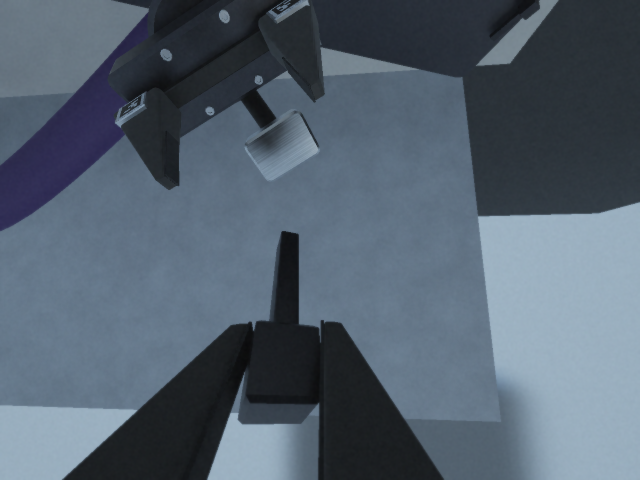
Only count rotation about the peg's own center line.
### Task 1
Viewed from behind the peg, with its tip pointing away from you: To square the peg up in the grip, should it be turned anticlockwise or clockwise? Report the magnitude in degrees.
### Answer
20° anticlockwise

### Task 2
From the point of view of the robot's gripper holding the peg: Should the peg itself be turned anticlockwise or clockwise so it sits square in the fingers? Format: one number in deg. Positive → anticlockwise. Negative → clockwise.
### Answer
20

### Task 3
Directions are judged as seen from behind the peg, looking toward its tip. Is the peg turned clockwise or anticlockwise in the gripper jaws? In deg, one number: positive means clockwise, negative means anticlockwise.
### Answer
20

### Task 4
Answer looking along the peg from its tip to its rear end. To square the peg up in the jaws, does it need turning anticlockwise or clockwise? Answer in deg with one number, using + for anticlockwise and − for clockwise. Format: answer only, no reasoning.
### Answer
-20
